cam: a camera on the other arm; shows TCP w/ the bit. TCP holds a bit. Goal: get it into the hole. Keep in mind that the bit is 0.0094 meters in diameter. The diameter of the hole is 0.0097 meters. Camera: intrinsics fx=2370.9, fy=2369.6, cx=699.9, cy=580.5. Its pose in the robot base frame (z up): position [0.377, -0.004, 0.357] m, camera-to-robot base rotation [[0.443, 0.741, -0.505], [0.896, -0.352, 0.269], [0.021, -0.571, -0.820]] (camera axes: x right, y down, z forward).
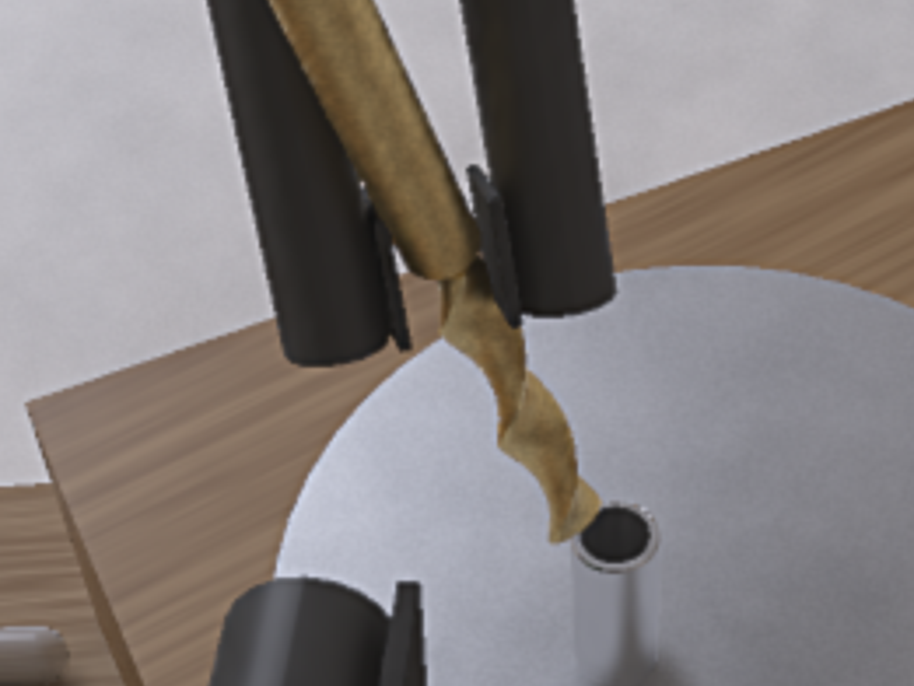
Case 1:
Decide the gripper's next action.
Swing the bit's rear end 14° right and 3° to the far side, pivoting on its bottom. Shift the bit 5 mm right and 4 mm to the far side. Then push it straight in.
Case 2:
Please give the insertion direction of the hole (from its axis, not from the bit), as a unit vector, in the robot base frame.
[0.00, 0.00, -1.00]
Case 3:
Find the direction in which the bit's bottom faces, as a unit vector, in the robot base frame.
[0.05, 0.24, -0.97]
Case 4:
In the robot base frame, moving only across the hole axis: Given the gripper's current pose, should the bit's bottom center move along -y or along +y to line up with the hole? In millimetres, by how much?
6 mm +y
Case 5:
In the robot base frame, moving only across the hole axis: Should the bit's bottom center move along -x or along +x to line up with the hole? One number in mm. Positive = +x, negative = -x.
-1
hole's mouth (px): (615,534)
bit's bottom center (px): (574,519)
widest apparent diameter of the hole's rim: 71 px
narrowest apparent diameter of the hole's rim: 57 px
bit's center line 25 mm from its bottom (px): (522,412)
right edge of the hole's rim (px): (650,534)
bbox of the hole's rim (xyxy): [579, 506, 650, 564]
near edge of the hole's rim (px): (615,564)
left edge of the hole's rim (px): (579,535)
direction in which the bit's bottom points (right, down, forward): [0.21, 0.51, 0.83]
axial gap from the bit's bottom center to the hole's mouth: 9 mm
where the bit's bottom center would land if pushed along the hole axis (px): (575,558)
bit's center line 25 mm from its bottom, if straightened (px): (569,399)
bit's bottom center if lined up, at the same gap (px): (614,495)
